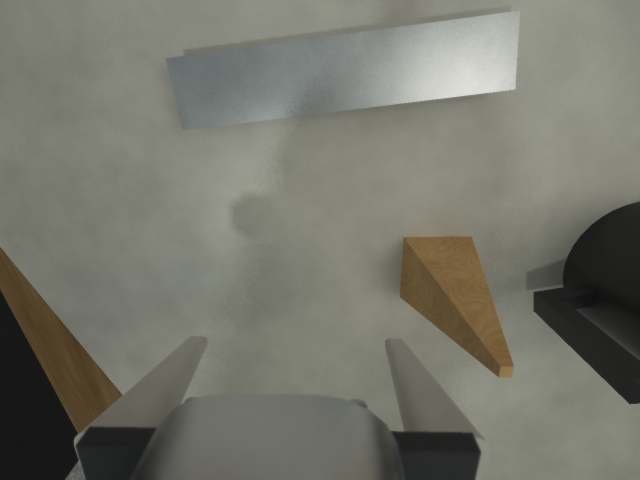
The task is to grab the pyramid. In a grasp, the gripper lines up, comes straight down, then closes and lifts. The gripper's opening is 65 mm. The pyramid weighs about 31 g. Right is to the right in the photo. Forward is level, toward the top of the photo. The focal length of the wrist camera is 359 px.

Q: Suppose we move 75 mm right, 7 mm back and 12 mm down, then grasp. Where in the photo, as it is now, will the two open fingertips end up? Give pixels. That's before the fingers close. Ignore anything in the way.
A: (405, 340) and (569, 342)

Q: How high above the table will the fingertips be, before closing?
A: 73 mm

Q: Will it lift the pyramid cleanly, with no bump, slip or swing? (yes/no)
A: yes
